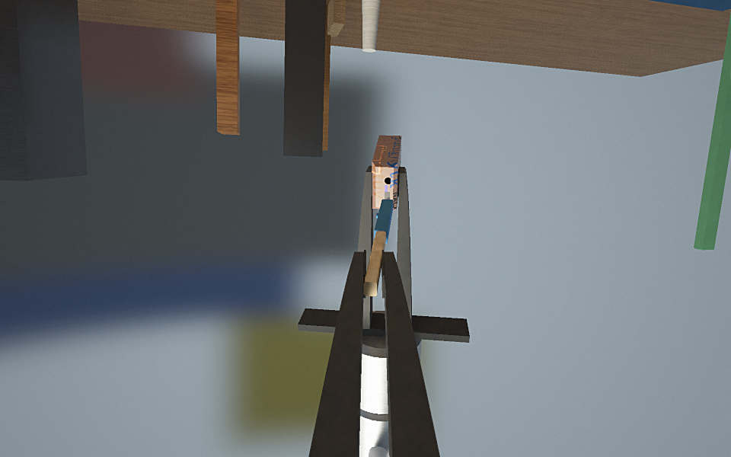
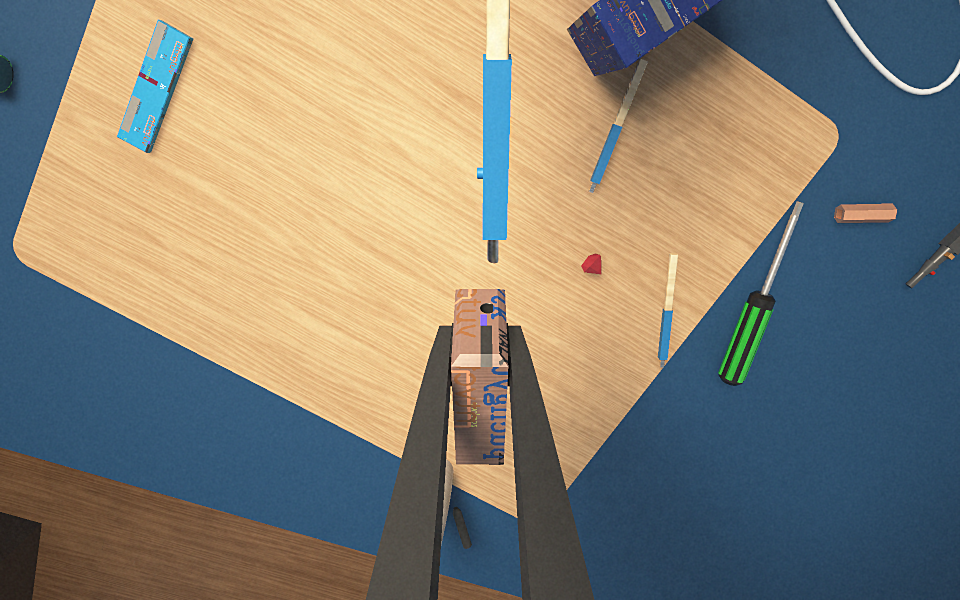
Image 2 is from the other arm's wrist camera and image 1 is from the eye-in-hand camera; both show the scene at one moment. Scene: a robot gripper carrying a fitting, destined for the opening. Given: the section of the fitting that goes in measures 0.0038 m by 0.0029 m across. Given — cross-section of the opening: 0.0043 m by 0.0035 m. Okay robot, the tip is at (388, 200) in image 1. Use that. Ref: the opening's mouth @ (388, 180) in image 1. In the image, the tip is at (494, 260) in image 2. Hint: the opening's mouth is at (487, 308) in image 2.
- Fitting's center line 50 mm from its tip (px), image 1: (380, 236)
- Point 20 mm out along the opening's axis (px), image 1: (385, 196)
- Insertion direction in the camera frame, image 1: [0.12, -0.51, 0.85]
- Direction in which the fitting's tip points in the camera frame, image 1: [0.12, -0.39, 0.91]
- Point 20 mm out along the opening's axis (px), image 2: (488, 252)
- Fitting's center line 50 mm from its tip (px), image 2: (497, 58)
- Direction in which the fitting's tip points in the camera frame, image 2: [0.00, 0.83, 0.55]
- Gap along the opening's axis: 19.5 mm
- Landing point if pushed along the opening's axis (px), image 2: (493, 314)
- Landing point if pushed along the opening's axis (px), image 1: (390, 185)

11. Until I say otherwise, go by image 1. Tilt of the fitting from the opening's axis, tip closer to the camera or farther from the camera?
Farther

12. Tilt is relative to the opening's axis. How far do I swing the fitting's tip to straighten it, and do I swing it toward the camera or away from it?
8°, toward the camera

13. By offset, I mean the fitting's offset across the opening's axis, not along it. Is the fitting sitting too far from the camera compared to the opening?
Yes

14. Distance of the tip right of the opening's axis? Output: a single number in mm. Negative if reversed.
1.8

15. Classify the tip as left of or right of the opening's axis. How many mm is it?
Right, 1.8 mm

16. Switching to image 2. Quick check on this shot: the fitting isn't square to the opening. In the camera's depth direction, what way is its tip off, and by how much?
Toward the camera, 8°
